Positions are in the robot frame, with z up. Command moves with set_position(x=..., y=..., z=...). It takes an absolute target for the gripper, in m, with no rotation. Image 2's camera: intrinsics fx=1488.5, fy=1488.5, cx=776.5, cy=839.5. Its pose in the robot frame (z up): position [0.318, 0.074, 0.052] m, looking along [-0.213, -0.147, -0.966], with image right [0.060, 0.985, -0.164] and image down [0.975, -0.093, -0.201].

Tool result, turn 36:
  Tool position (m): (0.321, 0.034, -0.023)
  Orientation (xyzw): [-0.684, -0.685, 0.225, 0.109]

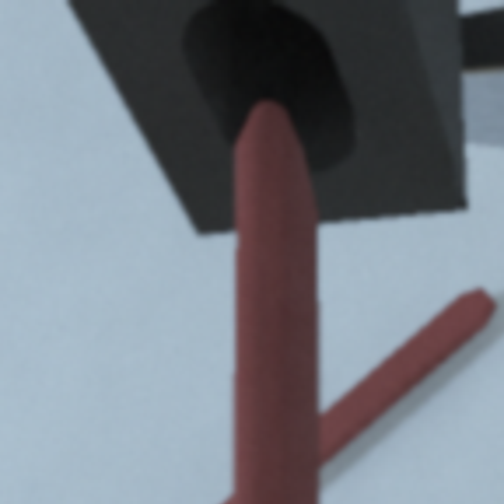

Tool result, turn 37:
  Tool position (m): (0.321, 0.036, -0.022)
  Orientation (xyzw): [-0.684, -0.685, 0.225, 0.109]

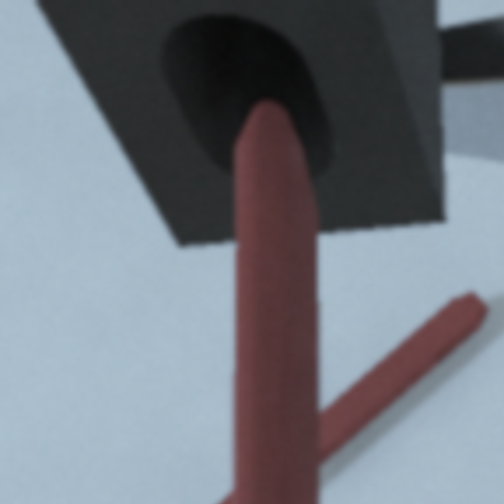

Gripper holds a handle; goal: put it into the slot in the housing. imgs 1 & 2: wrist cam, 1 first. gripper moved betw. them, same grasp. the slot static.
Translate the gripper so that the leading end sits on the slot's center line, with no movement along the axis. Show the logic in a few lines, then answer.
Now at (0.321, 0.036, -0.022)
Move by (0.000, -0.002, 0.000)
x: 0.321 + 0.000 = 0.321
y: 0.036 - 0.002 = 0.034
z: -0.022 + 0.000 = -0.022
Final answer: set_position(x=0.321, y=0.034, z=-0.022)
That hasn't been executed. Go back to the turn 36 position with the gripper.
set_position(x=0.321, y=0.034, z=-0.023)
